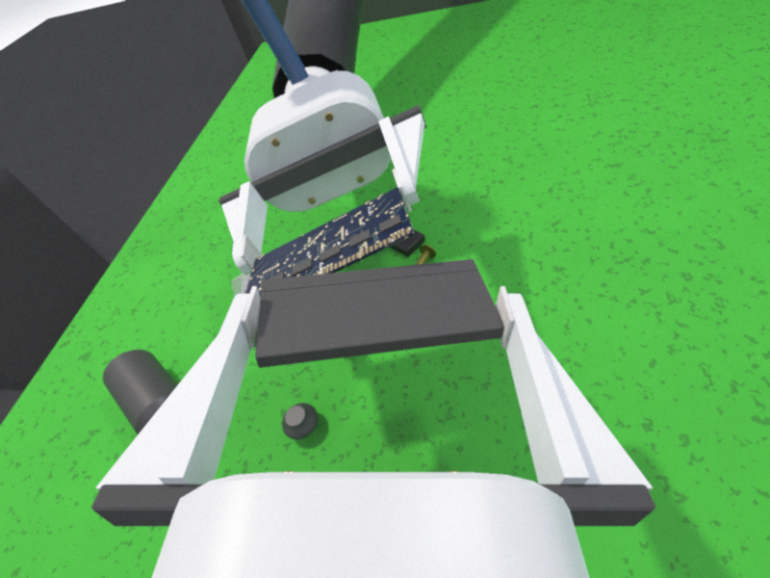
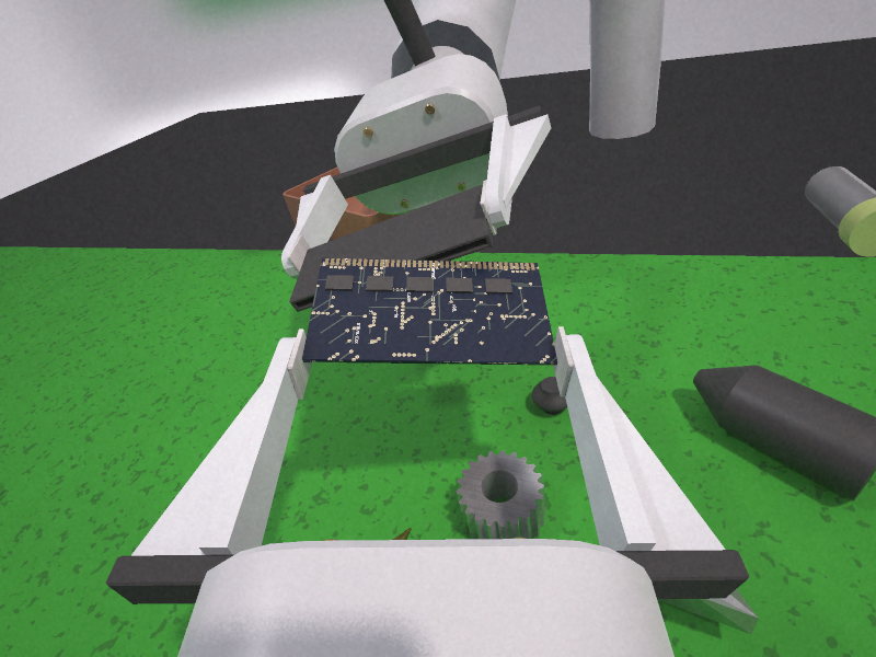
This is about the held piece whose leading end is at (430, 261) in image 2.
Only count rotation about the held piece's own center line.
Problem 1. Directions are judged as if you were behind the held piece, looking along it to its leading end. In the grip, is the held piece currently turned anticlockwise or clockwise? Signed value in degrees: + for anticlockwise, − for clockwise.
-3
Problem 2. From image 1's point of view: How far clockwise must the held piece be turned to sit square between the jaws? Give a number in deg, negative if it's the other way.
3
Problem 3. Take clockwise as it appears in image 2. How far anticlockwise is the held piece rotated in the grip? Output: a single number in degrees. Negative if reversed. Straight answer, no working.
-3
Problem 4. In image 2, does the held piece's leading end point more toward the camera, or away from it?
away
